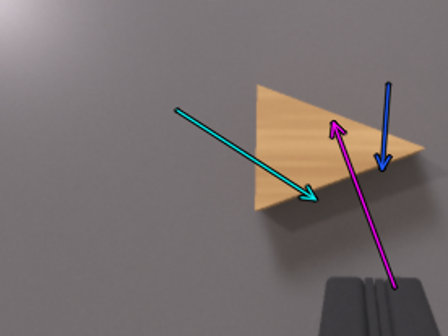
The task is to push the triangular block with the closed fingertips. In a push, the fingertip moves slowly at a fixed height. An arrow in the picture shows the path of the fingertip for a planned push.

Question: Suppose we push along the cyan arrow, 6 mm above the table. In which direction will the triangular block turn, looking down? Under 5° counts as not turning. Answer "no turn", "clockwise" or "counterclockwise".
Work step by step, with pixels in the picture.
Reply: The push goes from [176, 110] to [315, 199].
In the picture, it goes mostly right.
The center of mass is at [312, 149].
The push's line passes below the center of mass.
Pushing right, below the center of mass, turns it counterclockwise.
Answer: counterclockwise
